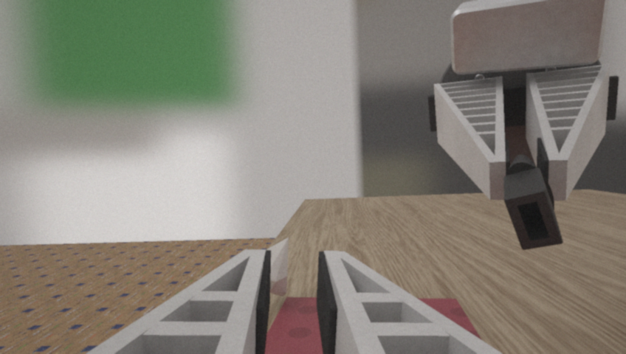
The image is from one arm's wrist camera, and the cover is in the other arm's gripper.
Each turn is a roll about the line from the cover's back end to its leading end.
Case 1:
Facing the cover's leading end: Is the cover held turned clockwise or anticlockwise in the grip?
Anticlockwise
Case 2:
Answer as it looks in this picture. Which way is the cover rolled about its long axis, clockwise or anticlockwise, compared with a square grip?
Anticlockwise
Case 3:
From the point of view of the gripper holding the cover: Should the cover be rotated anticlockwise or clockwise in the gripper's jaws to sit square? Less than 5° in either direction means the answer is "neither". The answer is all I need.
Anticlockwise
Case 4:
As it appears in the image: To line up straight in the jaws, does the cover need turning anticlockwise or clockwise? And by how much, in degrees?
Clockwise, 16°
